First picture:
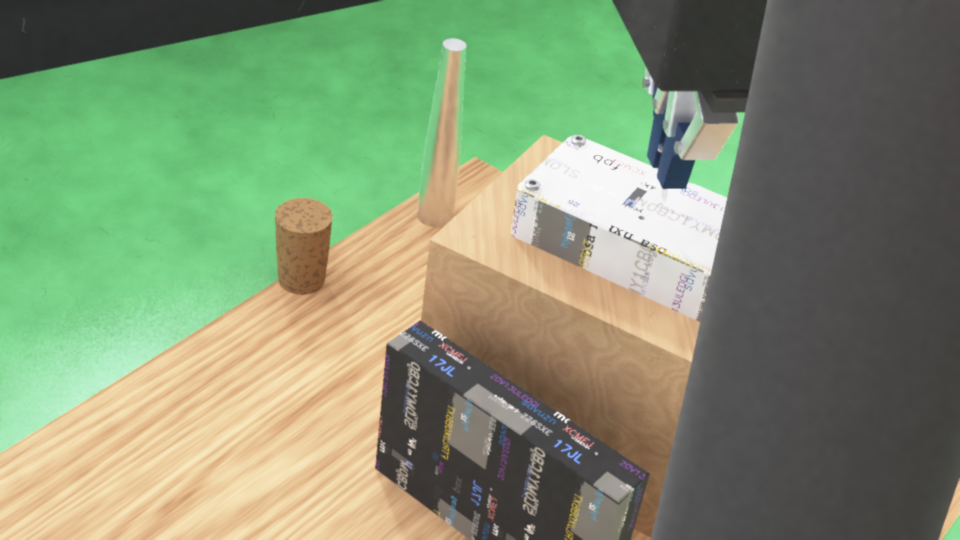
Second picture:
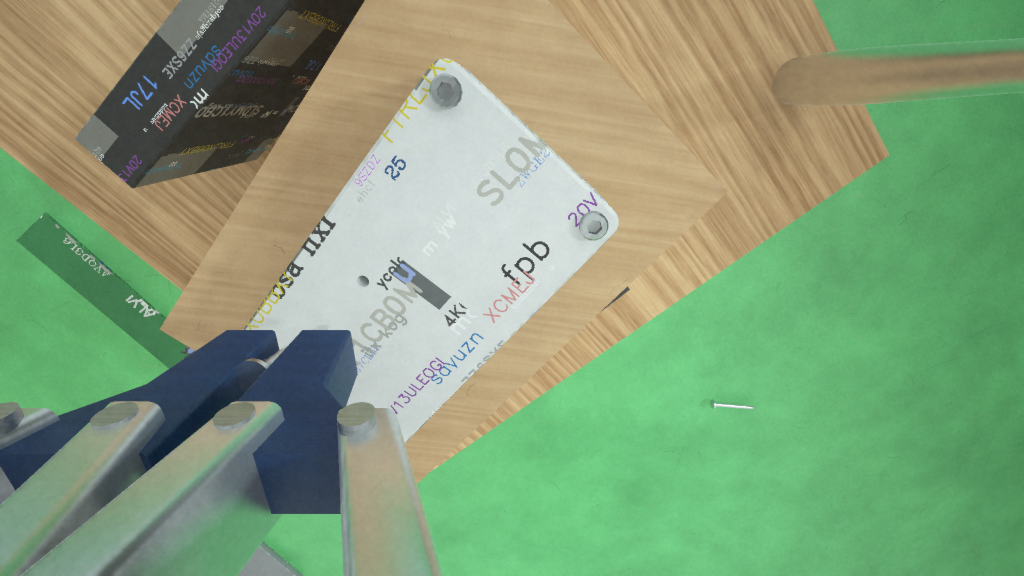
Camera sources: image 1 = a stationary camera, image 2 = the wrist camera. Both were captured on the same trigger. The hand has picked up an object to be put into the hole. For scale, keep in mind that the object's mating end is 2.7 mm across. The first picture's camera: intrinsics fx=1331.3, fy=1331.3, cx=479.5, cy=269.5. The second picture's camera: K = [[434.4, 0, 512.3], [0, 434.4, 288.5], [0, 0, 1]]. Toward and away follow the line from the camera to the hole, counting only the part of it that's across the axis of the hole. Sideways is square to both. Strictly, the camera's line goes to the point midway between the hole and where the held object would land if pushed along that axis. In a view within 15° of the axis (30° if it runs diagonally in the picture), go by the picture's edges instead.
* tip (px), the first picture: (664, 203)
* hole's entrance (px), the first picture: (641, 217)
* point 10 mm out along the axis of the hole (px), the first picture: (646, 198)
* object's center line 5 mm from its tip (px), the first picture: (664, 193)
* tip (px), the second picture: (328, 325)
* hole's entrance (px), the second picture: (362, 281)
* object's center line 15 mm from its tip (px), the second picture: (294, 348)
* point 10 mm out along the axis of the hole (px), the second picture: (348, 298)
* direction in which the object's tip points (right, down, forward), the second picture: [0.01, -0.21, 0.98]
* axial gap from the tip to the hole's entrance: 11.4 mm
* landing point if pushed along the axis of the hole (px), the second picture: (346, 303)
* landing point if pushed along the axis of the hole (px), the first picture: (659, 224)

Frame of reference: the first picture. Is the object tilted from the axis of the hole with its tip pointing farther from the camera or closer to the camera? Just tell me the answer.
farther

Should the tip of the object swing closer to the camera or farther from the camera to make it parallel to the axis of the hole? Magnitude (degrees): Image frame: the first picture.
5° closer

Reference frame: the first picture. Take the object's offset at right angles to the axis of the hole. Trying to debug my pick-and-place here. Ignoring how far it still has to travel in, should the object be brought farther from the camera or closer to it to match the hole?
Farther
